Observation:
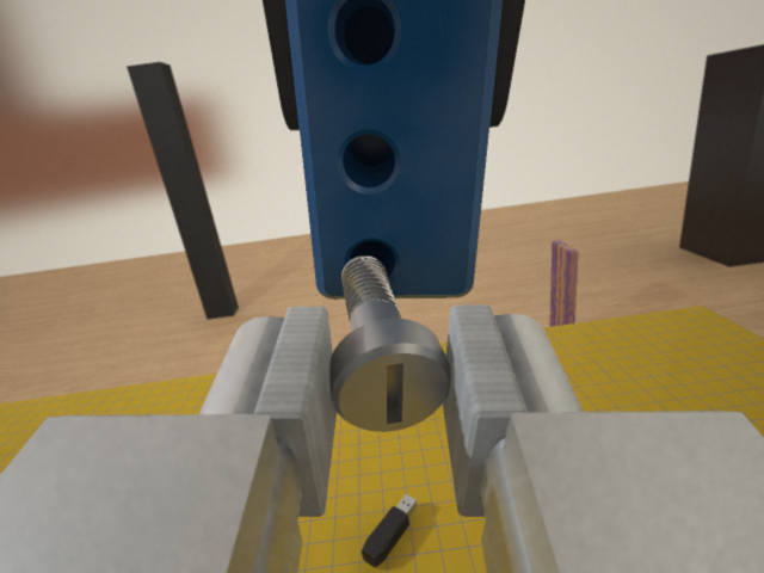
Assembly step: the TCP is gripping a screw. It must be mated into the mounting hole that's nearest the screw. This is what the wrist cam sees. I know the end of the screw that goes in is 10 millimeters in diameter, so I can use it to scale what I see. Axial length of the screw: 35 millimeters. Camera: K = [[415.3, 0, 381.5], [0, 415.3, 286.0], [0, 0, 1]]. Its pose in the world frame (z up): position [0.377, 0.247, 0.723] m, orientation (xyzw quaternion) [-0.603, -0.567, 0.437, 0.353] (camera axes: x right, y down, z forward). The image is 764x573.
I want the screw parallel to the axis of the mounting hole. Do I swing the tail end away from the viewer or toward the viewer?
Toward

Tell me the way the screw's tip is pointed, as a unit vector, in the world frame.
[-0.96, -0.17, 0.22]

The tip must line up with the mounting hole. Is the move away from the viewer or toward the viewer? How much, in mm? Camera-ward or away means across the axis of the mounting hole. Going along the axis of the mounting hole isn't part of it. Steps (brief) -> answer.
Tip at [363, 274], mounting hole at [372, 264]
Gap along the axis ≈ 1.0 mm
Pushed straight in, it lands at [363, 272]
Its miss has a component of 8.4 px away from the viewer
Scale that way ≈ 4.01 px/mm
Offset = 8.4 / 4.01 = 2.1 mm
Answer: 2.1 mm toward

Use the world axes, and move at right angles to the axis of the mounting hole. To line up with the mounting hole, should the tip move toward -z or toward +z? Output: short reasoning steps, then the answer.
Move to the right ≈ 1.8 mm, along [-0.03, 0.98, -0.22]
Move away from the viewer ≈ -2.1 mm, along [-0.12, -0.22, -0.97]
z: 1.8 × -0.22 + -2.1 × -0.97 = 1.6 mm
Answer: +z

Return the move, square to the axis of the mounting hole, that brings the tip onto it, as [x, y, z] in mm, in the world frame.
[0.2, 2.2, 1.6]

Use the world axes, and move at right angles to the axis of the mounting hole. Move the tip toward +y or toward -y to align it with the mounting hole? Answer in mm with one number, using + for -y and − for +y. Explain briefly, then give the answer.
Move to the right ≈ 1.8 mm, along [-0.03, 0.98, -0.22]
Move away from the viewer ≈ -2.1 mm, along [-0.12, -0.22, -0.97]
y: 1.8 × 0.98 + -2.1 × -0.22 = 2.2 mm
Answer: -2.2

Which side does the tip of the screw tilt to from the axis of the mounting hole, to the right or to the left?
Left

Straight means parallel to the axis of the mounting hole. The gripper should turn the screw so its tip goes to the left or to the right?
So the tip goes to the right.

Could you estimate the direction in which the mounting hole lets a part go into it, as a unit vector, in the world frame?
[-0.99, 0.00, 0.12]
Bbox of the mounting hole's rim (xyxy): [348, 242, 395, 284]
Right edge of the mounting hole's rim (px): [395, 266]
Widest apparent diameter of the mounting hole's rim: 47 px
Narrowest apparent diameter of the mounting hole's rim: 42 px
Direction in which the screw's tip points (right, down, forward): [-0.17, -0.55, 0.82]
